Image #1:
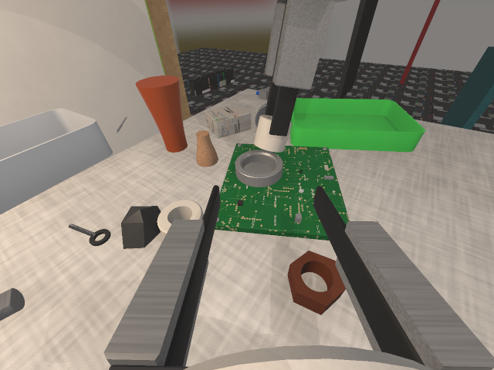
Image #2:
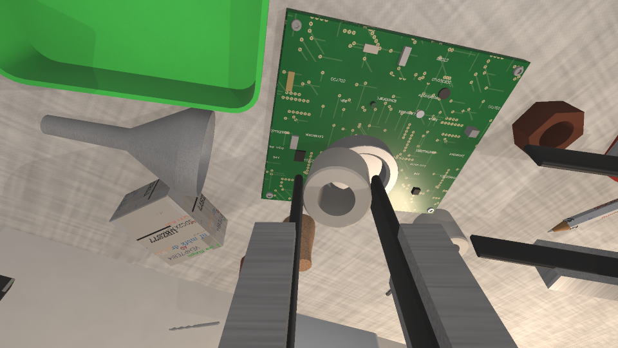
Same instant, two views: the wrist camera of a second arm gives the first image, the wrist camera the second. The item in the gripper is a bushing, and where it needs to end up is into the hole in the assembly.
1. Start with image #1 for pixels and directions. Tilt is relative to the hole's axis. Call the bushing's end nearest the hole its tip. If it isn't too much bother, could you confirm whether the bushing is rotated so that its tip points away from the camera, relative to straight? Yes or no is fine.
No
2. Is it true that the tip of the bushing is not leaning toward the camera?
No
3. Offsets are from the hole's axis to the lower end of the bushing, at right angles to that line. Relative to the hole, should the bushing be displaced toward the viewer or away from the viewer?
Toward the viewer
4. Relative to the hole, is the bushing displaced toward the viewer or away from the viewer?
Away from the viewer
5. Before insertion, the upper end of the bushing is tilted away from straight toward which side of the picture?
Right
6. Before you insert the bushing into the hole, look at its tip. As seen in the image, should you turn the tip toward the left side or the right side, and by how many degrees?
The right side, 12.3 degrees
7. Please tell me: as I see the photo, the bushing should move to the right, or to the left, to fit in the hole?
To the left
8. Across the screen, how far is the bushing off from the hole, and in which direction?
11 mm to the right
